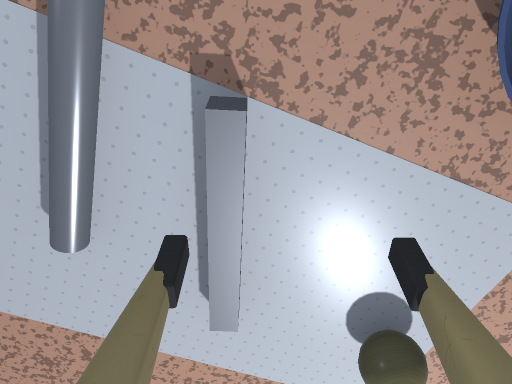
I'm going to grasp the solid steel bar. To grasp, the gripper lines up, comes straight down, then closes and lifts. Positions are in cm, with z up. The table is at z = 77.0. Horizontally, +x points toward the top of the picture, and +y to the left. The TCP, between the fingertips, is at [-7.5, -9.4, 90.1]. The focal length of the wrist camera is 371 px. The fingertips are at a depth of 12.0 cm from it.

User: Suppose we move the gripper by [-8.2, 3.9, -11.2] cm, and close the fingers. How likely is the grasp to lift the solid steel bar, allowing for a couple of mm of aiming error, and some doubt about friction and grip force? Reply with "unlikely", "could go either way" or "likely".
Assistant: likely

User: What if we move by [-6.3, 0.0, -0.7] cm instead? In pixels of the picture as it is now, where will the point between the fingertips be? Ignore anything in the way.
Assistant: [281, 350]

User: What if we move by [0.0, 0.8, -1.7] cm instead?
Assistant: [263, 215]

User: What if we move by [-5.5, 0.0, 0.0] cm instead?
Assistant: [282, 353]

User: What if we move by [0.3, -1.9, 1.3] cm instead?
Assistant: [359, 267]

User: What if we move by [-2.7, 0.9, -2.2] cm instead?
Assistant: [261, 264]

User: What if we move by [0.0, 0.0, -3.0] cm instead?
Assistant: [284, 198]

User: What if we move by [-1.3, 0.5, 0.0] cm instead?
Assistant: [273, 275]

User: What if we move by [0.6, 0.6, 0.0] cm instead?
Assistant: [271, 231]
